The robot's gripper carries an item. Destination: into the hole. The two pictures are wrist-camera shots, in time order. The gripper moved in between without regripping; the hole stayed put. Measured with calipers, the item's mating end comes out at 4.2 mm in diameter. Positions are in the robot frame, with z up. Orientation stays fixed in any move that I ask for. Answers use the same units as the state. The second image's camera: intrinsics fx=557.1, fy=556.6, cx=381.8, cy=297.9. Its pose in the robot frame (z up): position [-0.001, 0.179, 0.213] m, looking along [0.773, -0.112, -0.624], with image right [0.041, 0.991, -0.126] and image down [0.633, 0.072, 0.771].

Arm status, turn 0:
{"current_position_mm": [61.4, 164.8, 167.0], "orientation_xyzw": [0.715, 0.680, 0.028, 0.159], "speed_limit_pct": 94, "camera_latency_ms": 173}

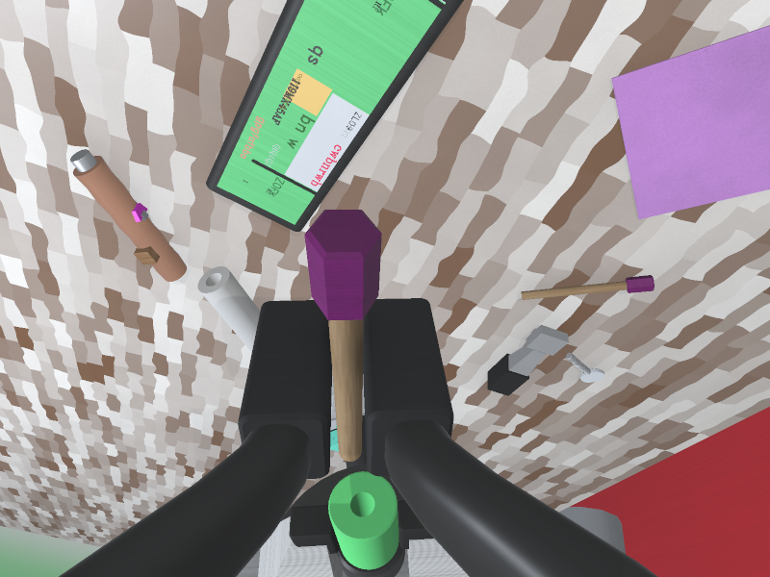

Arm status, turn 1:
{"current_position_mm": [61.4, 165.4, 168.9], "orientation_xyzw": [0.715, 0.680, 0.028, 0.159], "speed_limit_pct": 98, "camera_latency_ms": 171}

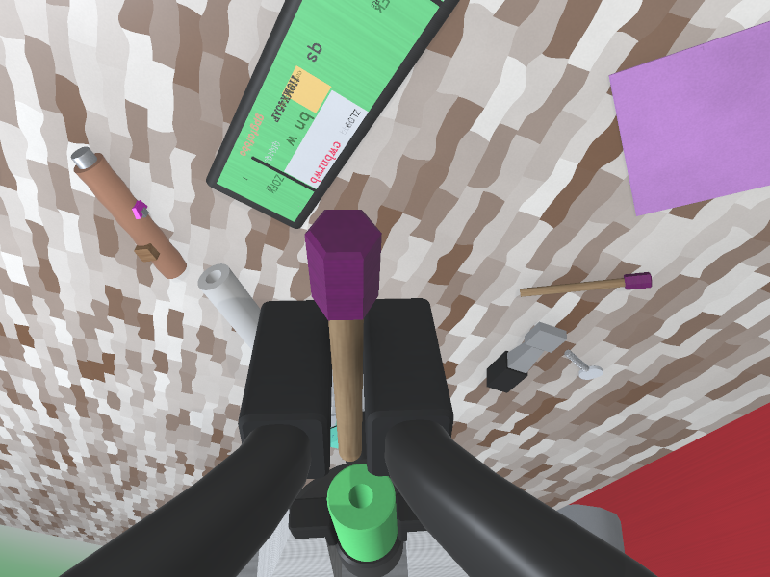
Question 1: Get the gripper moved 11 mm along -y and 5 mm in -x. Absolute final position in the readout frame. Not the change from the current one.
[56.4, 154.4, 168.9]
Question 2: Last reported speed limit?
98%
